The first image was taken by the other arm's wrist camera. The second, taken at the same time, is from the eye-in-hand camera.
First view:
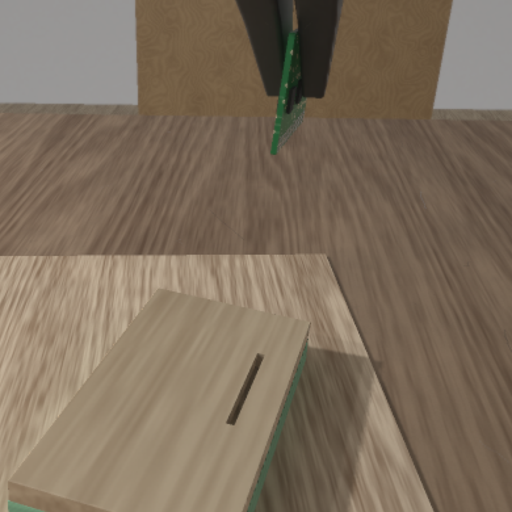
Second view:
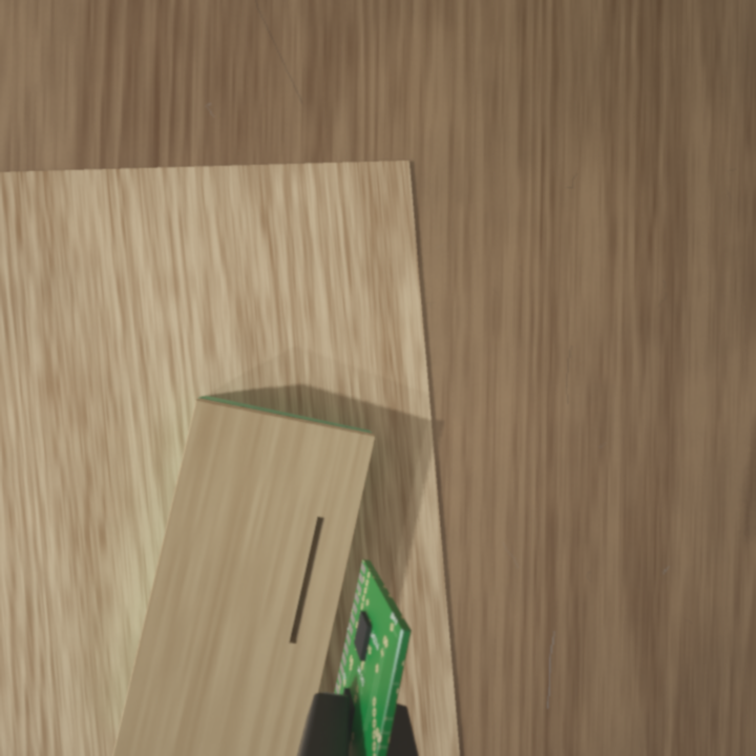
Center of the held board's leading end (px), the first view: [287, 136]
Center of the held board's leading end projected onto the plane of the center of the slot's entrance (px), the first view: [249, 362]
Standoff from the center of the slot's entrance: 80 mm
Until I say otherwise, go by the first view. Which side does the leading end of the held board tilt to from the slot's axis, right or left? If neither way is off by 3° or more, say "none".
none
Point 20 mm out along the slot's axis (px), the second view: [312, 606]
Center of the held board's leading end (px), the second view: [342, 670]
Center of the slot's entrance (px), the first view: [246, 386]
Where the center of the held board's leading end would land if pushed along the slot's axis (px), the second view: [309, 537]
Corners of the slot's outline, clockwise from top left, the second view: [317, 516], [325, 517], [296, 643], [288, 643]
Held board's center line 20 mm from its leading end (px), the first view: [299, 64]
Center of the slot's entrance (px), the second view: [307, 580]
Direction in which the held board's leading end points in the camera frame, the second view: [-0.22, 0.02, 0.98]
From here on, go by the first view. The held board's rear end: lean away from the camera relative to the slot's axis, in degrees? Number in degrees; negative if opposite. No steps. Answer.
2
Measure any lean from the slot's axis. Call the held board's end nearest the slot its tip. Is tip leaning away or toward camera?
toward
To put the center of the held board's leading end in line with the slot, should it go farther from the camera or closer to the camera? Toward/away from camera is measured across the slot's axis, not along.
Closer
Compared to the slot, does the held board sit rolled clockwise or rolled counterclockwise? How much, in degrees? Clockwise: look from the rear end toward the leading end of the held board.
0°
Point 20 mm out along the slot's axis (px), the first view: [255, 336]
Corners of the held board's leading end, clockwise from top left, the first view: [297, 121], [302, 122], [276, 155], [270, 154]
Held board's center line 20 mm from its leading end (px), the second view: [361, 739]
